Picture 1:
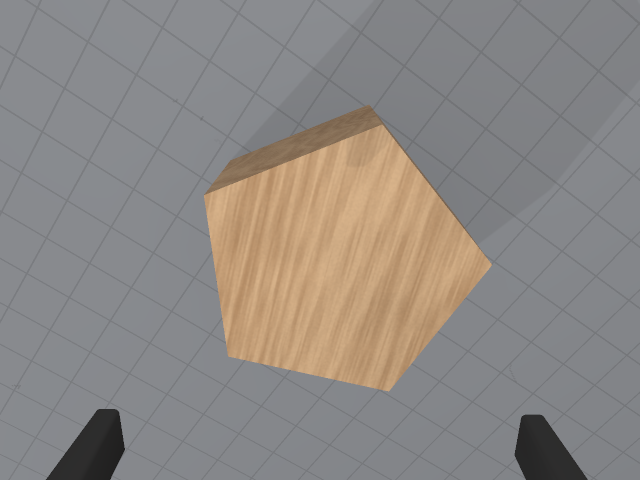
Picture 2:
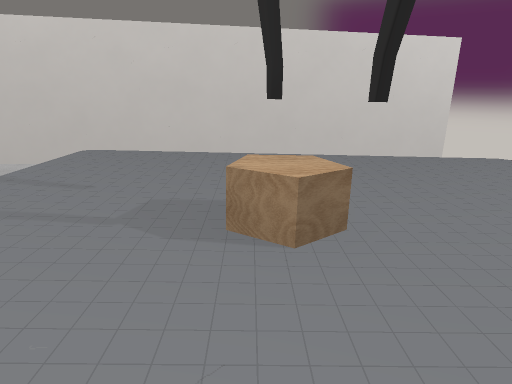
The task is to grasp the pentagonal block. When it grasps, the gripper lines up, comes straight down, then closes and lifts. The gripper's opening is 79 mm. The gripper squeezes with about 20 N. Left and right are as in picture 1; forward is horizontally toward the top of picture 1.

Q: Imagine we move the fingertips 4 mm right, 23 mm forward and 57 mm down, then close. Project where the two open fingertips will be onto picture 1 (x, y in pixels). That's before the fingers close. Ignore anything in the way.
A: (195, 228) and (473, 231)

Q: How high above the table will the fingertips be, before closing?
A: 19 mm

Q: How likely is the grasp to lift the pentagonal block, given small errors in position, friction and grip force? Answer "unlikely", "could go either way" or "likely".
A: could go either way

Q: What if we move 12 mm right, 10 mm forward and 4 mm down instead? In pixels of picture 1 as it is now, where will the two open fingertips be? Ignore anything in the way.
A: (184, 378) and (579, 384)

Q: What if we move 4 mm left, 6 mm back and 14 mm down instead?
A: (131, 408) and (475, 412)

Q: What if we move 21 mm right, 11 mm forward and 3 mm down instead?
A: (226, 376) and (625, 382)

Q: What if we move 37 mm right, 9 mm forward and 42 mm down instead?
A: (313, 296) and (609, 299)

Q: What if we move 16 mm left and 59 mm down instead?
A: (138, 295) and (397, 298)

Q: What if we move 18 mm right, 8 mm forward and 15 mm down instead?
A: (221, 356) and (581, 361)
